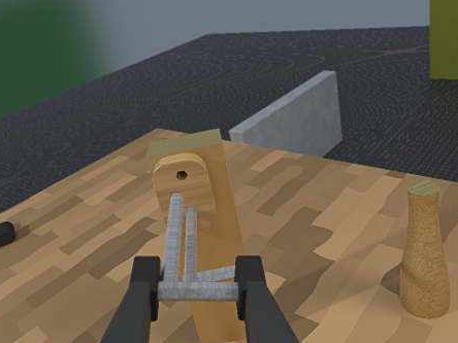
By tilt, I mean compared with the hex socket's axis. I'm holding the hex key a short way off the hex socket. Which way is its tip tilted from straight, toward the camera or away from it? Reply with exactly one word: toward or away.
away

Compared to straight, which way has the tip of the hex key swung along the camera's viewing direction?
Away from the camera

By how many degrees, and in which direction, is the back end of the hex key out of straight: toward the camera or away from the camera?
3°, toward the camera

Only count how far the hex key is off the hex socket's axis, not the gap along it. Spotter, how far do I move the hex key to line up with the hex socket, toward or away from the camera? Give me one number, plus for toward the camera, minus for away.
-7.9 mm

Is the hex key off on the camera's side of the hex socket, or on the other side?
the camera's side

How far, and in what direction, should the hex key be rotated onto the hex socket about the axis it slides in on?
14 degrees counterclockwise

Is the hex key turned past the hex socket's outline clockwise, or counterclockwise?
clockwise

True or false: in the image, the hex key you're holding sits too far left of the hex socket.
True

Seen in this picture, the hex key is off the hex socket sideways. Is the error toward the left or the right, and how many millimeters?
Toward the left, 1.7 mm

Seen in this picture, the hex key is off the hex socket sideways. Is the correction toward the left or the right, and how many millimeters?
Toward the right, 1.7 mm
